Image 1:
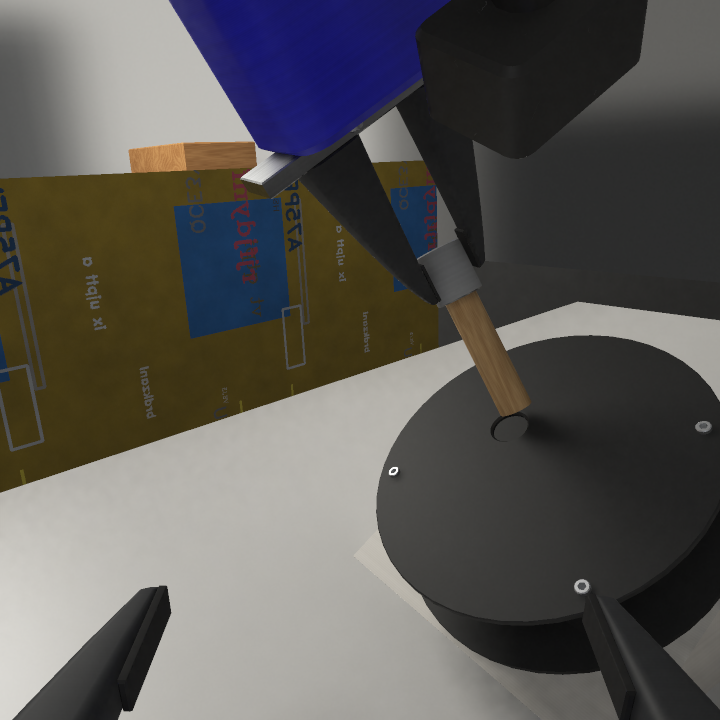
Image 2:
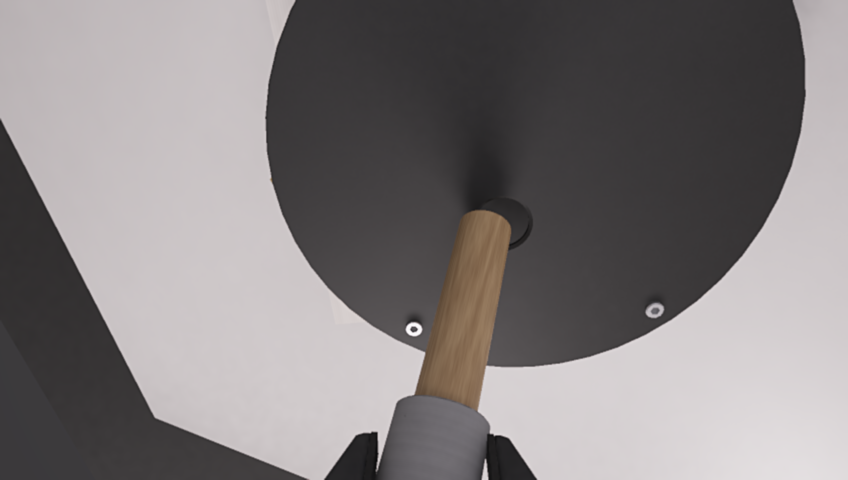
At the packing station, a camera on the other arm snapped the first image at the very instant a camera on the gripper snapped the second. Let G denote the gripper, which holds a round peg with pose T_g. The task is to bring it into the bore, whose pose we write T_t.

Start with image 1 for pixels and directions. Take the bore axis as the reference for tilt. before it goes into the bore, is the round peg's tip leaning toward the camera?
yes
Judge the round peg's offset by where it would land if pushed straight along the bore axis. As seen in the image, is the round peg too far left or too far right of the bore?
Too far right
